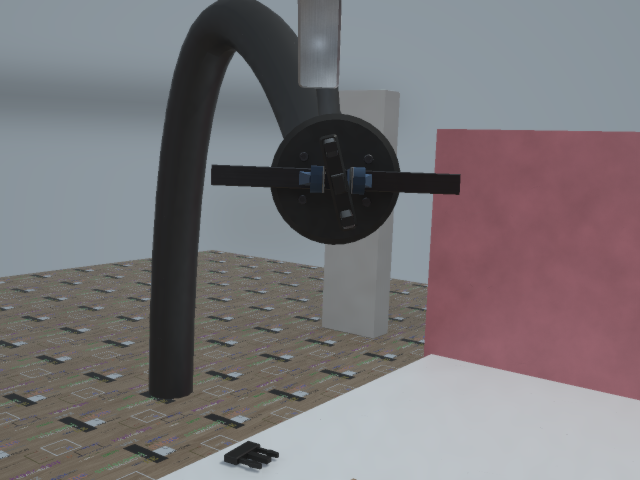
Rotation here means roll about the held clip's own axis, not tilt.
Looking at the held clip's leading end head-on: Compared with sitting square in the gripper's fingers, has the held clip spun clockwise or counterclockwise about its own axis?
counterclockwise

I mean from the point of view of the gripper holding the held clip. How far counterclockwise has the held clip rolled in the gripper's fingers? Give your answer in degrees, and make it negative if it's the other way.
-15
